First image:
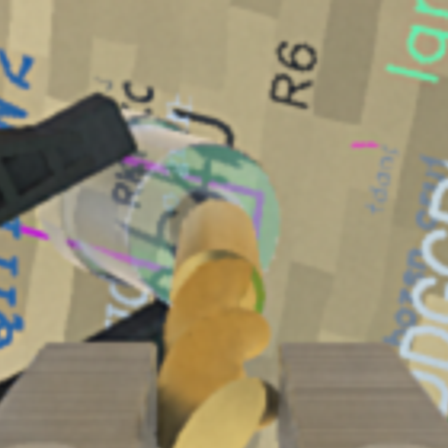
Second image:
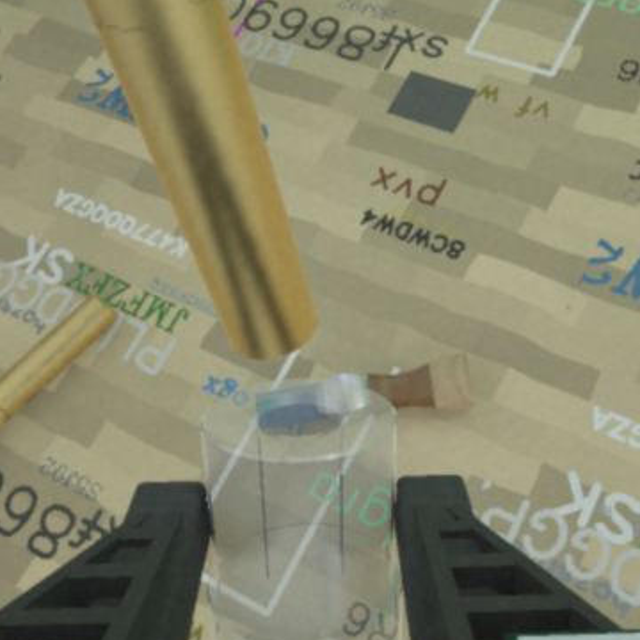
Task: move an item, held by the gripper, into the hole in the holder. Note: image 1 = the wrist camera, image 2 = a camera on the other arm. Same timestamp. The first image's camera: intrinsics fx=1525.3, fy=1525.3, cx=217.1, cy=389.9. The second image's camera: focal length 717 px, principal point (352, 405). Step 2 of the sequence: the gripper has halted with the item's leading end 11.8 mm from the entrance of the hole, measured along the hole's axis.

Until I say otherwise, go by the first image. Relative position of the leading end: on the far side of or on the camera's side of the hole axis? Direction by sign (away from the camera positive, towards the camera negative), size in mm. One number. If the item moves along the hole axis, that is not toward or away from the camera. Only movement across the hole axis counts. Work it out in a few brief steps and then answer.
The first image: leading end at (217, 236), hole at (206, 228)
The second image: leading end at (276, 335), hole at (299, 413)
Let g be the gap along the axis, d the offset away from the first image's camera, and s the offset downward in the first image
s ≈ 0.6 mm
In the first image it looks 2.0 mm out along the axis: 0.44 g + 0.9 d = 2.0
In the second image it looks 9.6 mm out along the axis: 0.91 g + 0.25 d - 0.33 s = 9.6
Solving: g = 11.7 mm, d = -3.5 mm
=> -3.5
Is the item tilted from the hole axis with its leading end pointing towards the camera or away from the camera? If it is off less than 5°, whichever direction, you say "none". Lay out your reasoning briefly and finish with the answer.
Leading end at (217, 236)
50 mm back along its center line: (217, 305)
If it were straight, that would be at (396, 308)
The difference has a component of 147.2 px towards the camera
At about 7.53 px/mm, that's 147.2 / 7.53 = 19.5 mm
Its tail end leans asin(19.5 / 50) = 23° that way, so its leading end points away from the camera
=> away
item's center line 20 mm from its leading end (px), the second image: (223, 188)
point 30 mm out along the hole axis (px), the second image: (290, 176)
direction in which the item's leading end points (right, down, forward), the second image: [0.20, 0.68, 0.71]
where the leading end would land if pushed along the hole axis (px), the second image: (280, 422)
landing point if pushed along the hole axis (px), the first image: (185, 224)
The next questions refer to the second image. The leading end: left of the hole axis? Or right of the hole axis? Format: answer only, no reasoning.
left
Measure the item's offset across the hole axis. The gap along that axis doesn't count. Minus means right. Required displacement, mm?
-2.4 mm
